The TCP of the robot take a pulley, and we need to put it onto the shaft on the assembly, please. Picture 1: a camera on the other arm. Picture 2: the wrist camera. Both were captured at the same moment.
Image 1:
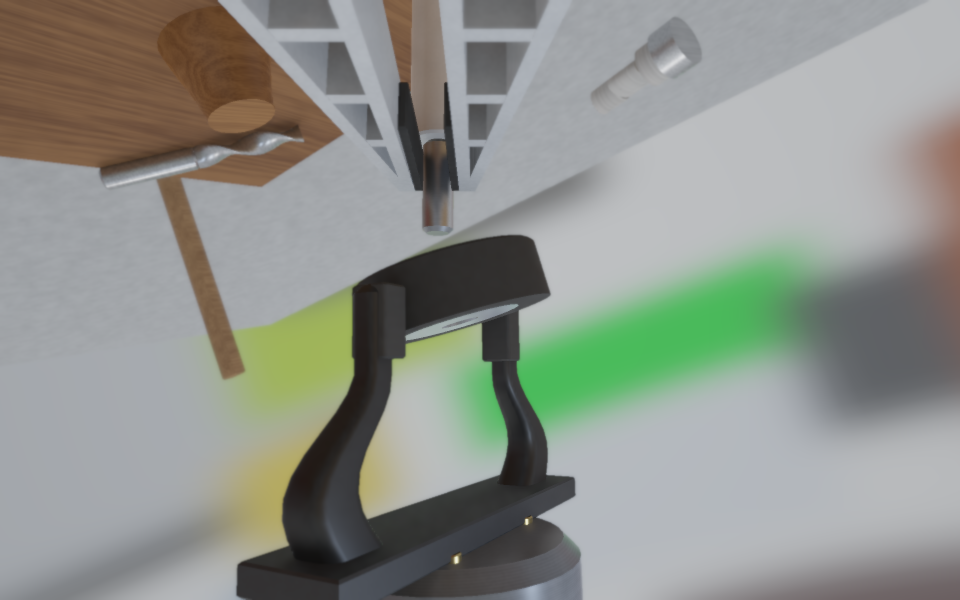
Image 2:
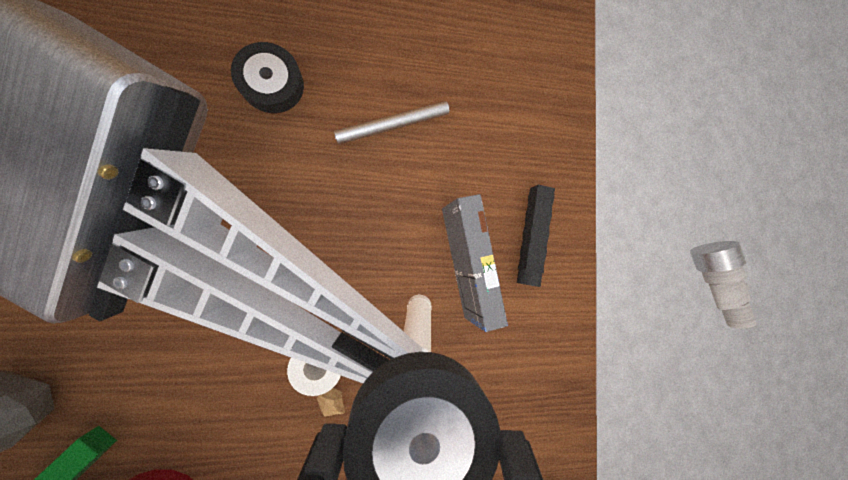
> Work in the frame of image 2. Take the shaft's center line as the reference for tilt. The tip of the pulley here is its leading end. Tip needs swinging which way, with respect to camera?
Toward the camera.
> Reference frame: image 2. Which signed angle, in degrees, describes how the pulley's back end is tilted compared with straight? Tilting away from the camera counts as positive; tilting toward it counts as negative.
-14.9°
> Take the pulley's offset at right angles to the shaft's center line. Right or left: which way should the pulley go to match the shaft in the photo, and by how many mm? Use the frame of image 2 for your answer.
Left, 2.8 mm
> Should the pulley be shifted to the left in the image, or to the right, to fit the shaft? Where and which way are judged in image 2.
It should be shifted to the left.
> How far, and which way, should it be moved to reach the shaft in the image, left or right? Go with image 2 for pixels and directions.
2.8 mm left
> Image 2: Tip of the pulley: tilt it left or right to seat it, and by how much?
Right by 7.4°
